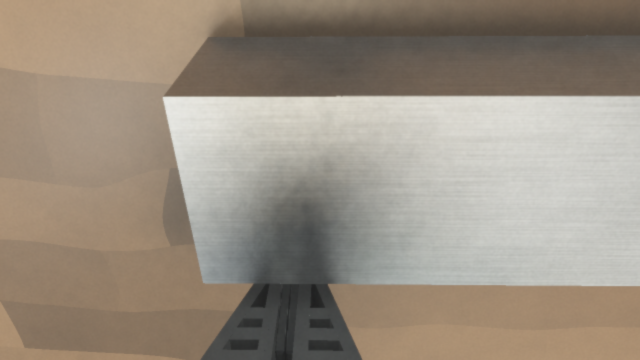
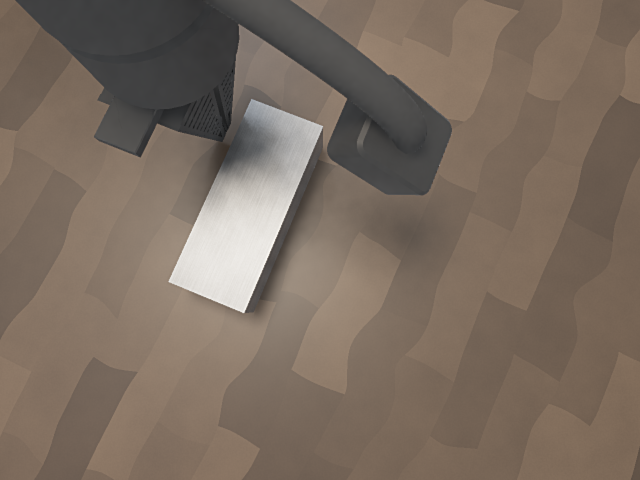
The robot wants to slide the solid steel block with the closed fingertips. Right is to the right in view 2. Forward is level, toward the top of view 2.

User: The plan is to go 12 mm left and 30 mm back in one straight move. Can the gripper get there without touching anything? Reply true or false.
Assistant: true
